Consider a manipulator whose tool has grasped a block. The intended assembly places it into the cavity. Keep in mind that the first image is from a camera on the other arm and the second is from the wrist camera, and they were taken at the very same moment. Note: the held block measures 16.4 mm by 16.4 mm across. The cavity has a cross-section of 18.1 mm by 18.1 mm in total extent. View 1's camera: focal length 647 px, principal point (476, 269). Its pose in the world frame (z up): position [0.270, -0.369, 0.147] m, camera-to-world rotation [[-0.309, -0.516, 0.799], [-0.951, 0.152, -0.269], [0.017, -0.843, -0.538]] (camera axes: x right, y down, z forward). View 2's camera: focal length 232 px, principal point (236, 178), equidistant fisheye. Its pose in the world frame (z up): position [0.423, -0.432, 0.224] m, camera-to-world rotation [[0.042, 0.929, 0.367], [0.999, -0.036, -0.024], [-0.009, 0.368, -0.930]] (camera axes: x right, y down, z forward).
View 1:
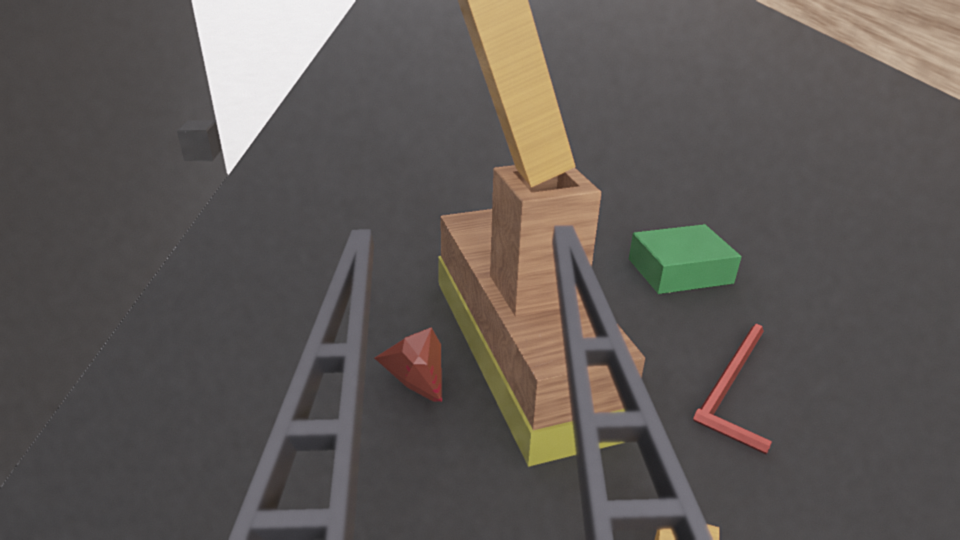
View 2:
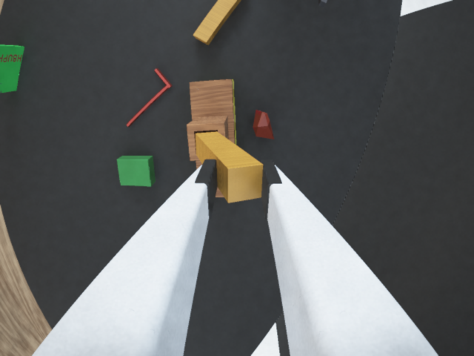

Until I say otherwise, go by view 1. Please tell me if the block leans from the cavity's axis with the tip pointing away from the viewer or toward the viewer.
away
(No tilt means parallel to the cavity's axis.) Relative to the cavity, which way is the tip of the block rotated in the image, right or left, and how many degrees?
Right, 19 degrees
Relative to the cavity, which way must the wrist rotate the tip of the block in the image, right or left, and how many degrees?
Left, 19 degrees
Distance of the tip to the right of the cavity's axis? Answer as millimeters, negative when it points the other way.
-0.6
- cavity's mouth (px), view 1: (545, 178)
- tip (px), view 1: (544, 168)
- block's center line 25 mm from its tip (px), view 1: (524, 103)
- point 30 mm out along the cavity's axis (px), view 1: (552, 94)
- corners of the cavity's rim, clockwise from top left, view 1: (512, 171), (558, 166), (580, 186), (531, 192)
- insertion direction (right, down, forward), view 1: [-0.02, 0.84, 0.54]
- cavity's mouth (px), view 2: (206, 142)
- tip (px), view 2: (206, 143)
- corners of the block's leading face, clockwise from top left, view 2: (195, 133), (217, 131), (217, 152), (196, 155)
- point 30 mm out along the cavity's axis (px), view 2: (200, 152)
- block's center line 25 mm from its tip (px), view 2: (215, 152)
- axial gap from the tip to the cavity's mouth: 4.2 mm
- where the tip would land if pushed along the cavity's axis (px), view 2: (207, 142)
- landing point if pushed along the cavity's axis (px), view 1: (544, 179)
